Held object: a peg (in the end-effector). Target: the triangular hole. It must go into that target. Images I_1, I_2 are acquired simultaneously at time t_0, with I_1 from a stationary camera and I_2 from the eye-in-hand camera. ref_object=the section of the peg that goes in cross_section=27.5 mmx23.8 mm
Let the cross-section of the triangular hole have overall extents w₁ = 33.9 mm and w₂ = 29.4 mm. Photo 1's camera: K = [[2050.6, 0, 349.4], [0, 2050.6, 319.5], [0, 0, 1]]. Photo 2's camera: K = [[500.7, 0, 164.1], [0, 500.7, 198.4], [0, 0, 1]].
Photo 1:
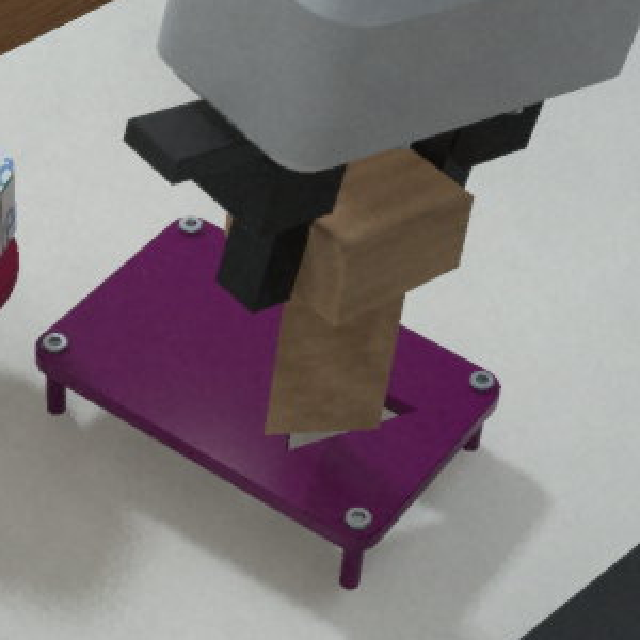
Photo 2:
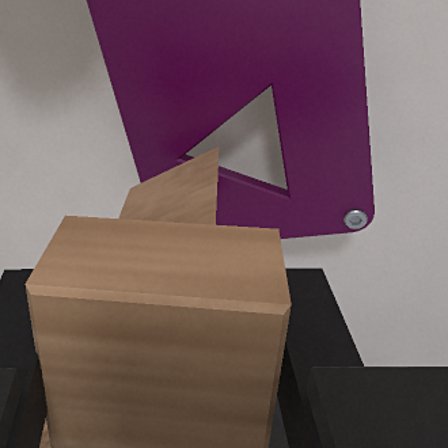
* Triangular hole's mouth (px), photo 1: [334, 400]
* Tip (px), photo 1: [314, 412]
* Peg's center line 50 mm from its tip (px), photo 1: [342, 247]
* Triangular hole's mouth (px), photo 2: [245, 150]
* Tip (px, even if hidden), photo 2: [187, 189]
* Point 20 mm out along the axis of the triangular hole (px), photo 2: [239, 181]
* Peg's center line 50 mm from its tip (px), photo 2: [168, 308]
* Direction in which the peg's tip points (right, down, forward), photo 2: [0.11, -0.47, 0.88]
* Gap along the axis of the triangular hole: 12.4 mm
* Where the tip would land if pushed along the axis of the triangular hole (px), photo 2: [194, 170]
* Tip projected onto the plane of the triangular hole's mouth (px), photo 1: [310, 446]
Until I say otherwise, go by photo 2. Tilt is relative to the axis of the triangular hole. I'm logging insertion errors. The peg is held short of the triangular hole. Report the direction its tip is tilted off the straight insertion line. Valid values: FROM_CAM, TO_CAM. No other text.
FROM_CAM
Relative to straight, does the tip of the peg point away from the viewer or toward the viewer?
away
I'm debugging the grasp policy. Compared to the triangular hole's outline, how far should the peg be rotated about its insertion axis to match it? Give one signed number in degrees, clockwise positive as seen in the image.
-14°
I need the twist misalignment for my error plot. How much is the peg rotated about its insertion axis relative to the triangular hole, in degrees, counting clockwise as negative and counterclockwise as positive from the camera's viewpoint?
-14°
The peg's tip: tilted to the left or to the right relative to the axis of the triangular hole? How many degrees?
Left, 5°
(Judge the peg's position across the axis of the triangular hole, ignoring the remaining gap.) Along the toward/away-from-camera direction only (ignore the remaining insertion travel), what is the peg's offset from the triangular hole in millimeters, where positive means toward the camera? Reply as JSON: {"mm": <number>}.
{"mm": -10.3}
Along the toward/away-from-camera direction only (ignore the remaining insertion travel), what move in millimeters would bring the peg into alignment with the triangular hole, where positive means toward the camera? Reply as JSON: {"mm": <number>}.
{"mm": 10.3}
